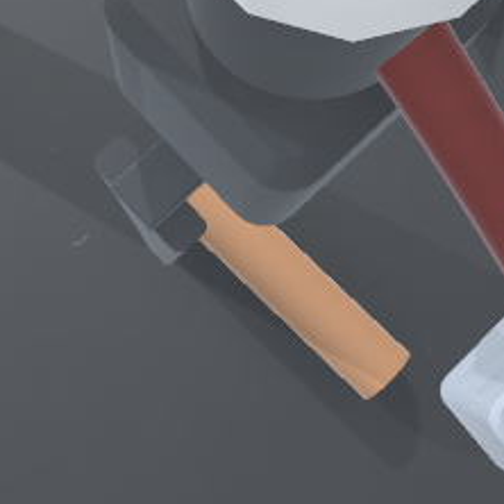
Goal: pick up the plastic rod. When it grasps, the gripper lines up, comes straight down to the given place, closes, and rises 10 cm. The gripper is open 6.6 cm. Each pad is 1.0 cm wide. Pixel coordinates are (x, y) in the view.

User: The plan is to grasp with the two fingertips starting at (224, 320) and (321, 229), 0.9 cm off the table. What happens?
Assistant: It's held firmly, and lifts cleanly.
